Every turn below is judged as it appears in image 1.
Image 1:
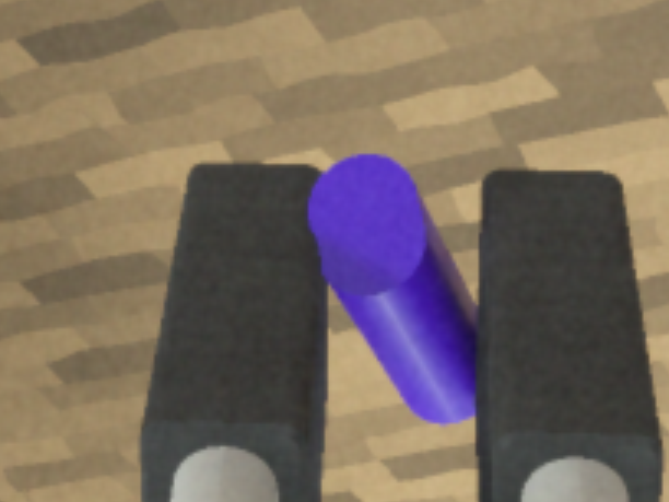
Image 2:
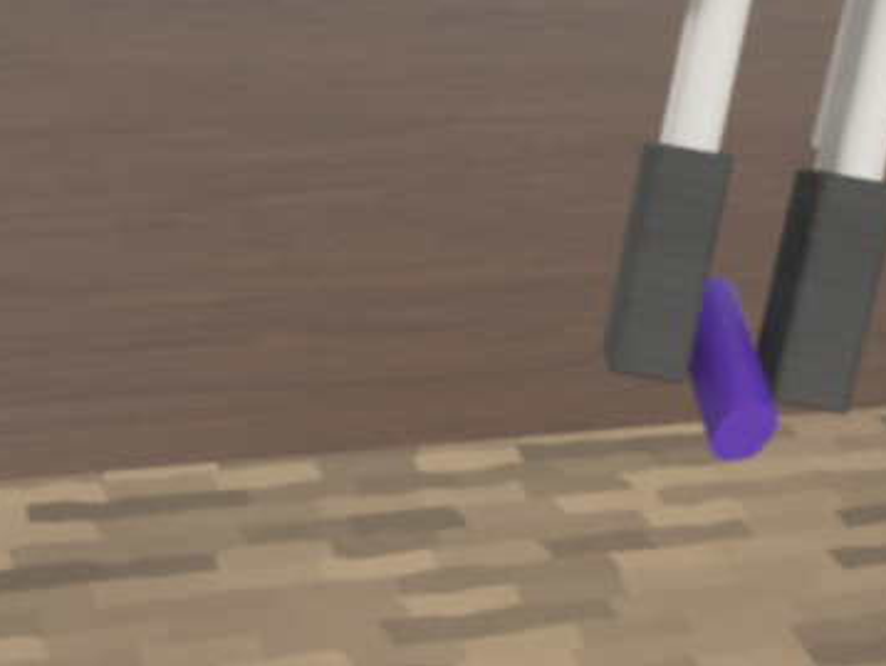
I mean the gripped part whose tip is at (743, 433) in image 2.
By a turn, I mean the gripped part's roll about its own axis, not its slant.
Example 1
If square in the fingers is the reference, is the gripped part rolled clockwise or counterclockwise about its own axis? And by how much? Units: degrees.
counterclockwise, 12°
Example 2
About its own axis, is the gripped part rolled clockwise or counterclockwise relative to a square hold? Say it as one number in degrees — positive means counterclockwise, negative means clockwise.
12
